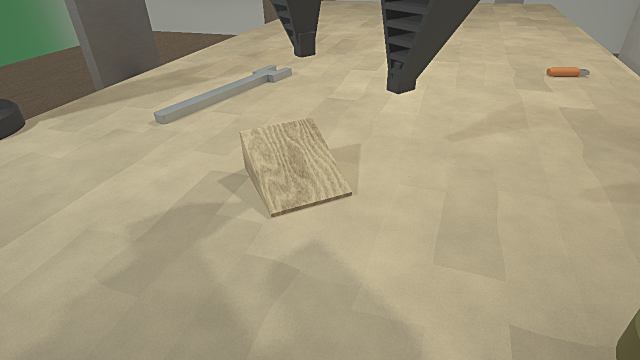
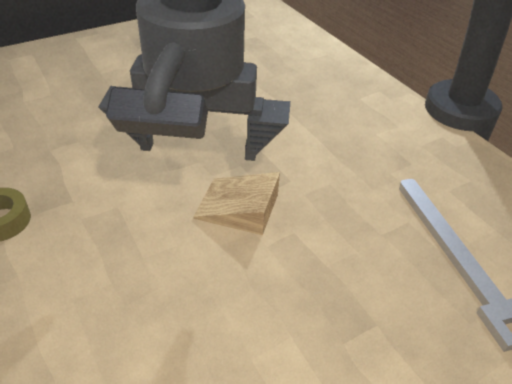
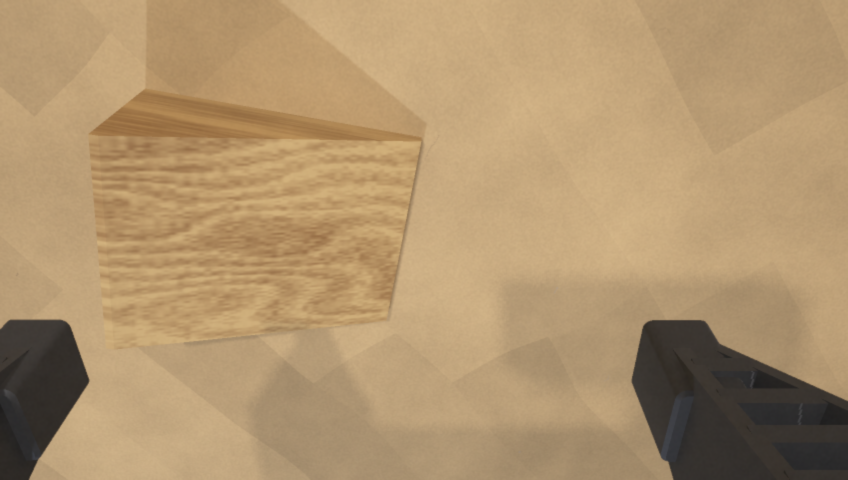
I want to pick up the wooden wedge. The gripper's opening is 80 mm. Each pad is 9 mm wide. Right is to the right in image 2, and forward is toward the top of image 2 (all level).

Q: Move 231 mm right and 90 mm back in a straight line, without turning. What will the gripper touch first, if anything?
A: Nothing
